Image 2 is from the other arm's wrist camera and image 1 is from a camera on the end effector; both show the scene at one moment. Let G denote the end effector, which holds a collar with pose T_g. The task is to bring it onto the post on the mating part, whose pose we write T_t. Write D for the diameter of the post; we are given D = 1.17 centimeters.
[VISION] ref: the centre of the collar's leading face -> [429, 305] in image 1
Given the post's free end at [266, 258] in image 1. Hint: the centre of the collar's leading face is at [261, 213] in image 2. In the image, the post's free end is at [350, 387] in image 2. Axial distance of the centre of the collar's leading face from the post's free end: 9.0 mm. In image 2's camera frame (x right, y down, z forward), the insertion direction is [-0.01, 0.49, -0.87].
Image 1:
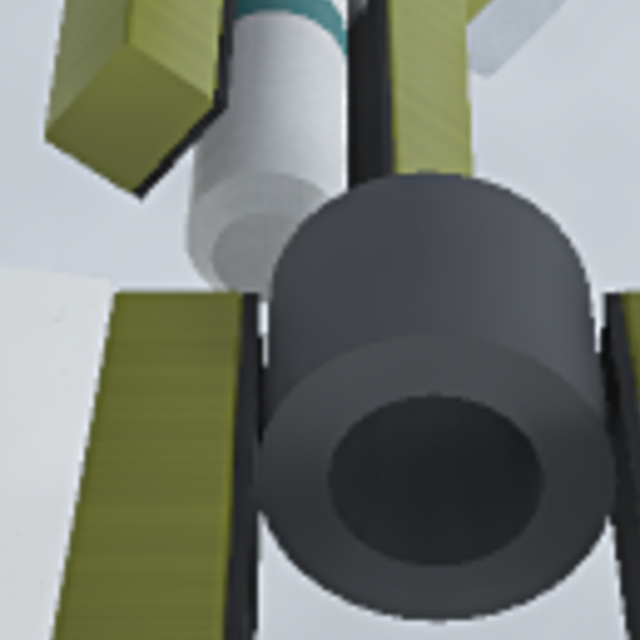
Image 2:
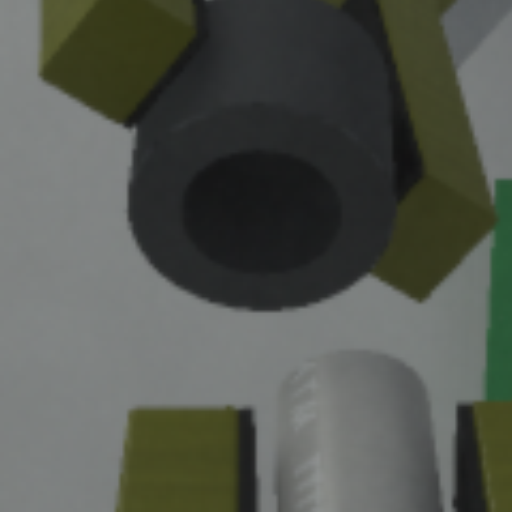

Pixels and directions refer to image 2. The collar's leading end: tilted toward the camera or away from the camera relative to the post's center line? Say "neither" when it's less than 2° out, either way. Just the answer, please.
neither

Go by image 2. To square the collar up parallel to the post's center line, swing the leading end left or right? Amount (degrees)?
right, 2°

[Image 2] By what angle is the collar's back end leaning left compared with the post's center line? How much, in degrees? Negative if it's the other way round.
-2

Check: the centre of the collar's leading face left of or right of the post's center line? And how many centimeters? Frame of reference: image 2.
left, 0.63 cm

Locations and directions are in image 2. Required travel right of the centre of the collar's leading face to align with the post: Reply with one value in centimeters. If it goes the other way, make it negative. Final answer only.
0.63

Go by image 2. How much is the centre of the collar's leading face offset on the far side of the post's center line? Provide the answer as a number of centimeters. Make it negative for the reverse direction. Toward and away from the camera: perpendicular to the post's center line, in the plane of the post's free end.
-0.98

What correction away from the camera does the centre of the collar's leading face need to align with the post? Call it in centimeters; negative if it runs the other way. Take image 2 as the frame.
0.98
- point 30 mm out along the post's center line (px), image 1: [249, 602]
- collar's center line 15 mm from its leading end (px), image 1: [434, 470]
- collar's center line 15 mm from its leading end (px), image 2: [265, 97]
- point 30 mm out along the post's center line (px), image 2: [333, 143]
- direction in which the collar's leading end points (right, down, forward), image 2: [-0.04, 0.50, -0.87]
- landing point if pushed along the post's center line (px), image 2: [262, 293]
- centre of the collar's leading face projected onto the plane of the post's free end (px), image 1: [424, 217]

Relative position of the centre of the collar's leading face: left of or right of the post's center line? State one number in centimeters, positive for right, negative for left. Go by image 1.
1.11
